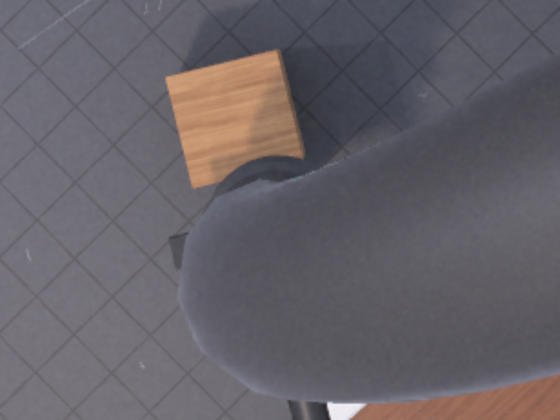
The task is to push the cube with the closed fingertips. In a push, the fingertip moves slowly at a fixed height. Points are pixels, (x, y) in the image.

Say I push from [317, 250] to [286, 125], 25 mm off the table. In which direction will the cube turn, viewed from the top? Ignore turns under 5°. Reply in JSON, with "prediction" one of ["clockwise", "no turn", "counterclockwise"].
{"prediction": "counterclockwise"}

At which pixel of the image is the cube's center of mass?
[238, 115]

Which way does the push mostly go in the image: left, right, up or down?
up
